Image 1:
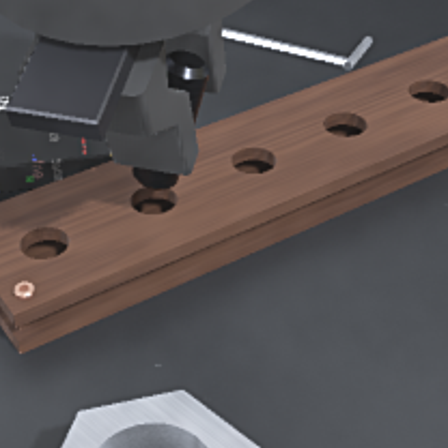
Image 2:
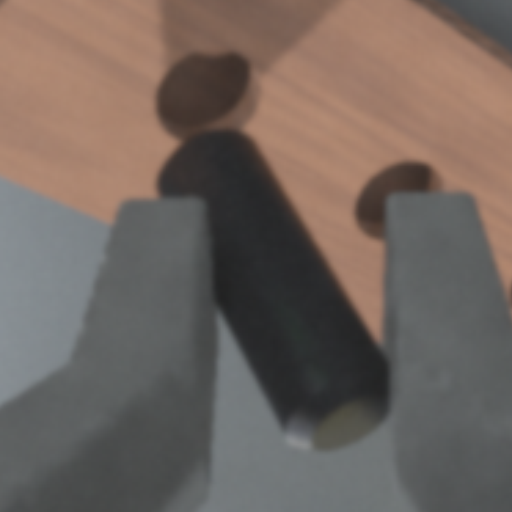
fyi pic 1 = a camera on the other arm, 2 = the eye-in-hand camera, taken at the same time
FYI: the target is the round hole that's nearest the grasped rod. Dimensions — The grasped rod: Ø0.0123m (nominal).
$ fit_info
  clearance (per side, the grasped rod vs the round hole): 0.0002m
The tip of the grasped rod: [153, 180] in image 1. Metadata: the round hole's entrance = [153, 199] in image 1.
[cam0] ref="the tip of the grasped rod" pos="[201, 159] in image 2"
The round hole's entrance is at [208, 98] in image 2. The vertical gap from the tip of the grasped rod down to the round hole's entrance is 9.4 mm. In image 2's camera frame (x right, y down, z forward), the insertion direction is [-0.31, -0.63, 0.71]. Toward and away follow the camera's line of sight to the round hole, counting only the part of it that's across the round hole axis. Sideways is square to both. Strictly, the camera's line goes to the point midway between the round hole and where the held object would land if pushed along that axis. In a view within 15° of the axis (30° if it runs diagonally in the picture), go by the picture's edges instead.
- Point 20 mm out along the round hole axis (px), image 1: [150, 138]
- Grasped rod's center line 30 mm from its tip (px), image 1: [180, 82]
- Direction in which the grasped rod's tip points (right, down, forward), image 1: [-0.25, 0.80, 0.55]
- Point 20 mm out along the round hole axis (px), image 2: [259, 194]
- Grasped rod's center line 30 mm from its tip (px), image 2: [321, 370]
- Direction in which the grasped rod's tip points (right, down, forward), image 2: [-0.43, -0.75, 0.50]
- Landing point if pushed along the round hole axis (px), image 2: [180, 115]
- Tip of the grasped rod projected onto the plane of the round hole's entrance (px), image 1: [155, 208]

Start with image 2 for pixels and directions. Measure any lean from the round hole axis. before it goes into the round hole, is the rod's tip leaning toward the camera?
yes

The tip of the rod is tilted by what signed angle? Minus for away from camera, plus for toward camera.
+15°

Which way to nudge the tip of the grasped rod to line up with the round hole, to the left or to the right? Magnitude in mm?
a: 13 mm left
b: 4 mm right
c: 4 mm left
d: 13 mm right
b

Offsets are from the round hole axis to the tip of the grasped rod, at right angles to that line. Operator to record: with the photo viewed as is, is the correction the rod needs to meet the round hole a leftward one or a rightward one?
Rightward

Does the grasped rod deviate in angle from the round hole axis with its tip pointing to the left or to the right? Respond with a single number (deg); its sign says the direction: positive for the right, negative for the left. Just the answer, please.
-2

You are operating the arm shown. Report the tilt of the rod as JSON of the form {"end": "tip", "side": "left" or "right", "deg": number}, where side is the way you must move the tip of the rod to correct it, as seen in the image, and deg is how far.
{"end": "tip", "side": "right", "deg": 2}

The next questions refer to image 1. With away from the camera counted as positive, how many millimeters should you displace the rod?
4 mm

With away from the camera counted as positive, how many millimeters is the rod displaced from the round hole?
-4 mm
